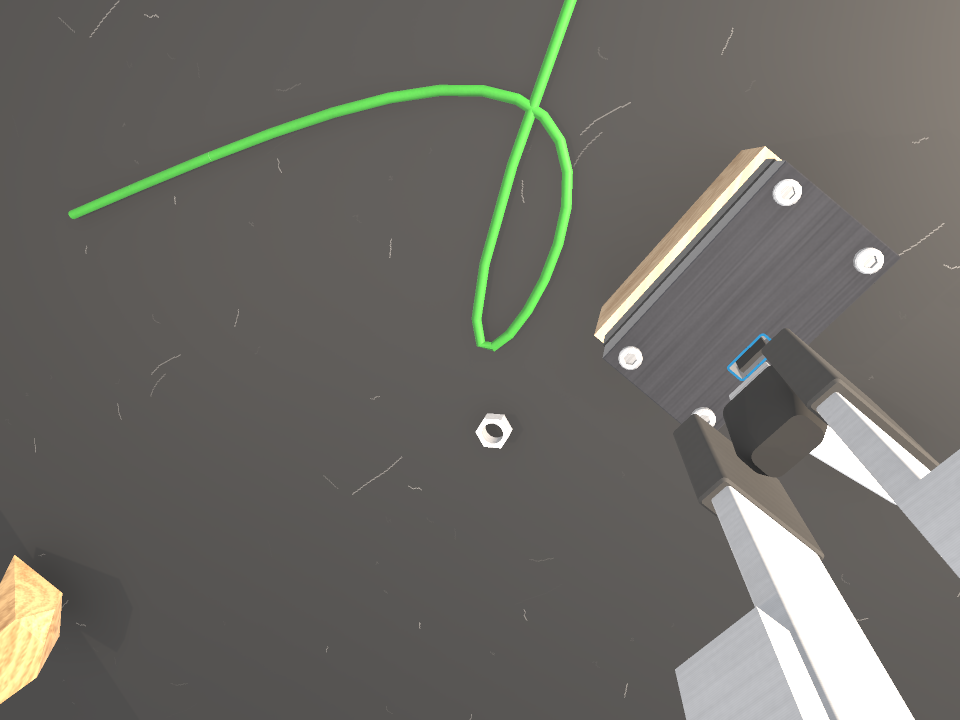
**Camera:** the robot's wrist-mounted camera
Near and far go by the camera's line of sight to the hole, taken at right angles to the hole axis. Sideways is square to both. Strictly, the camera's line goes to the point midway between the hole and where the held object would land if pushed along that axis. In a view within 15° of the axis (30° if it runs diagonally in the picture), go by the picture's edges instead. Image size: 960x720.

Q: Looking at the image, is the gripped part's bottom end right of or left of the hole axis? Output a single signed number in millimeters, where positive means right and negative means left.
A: -3
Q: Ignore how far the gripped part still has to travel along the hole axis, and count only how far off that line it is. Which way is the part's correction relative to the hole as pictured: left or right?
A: Right
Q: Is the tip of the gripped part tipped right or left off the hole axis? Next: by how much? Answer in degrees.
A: 0.2° left
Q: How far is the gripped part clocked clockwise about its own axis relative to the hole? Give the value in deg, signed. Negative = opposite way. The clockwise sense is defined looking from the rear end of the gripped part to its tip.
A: 0.9
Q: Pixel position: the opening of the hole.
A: (752, 357)
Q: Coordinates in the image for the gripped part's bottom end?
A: (753, 384)
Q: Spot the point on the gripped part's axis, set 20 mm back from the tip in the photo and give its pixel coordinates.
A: (768, 412)
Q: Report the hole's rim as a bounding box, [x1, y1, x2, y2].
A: [728, 335, 776, 379]
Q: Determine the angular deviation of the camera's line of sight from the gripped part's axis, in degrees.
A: 19.1
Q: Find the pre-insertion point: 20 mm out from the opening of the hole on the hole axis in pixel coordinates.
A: (765, 379)
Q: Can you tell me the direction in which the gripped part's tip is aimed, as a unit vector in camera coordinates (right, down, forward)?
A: [0.22, -0.26, 0.94]
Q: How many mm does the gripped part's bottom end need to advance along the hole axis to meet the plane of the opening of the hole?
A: 21 mm
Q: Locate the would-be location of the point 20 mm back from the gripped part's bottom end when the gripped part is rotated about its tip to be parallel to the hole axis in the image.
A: (768, 412)
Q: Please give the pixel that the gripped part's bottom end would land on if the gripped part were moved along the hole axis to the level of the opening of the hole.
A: (741, 360)
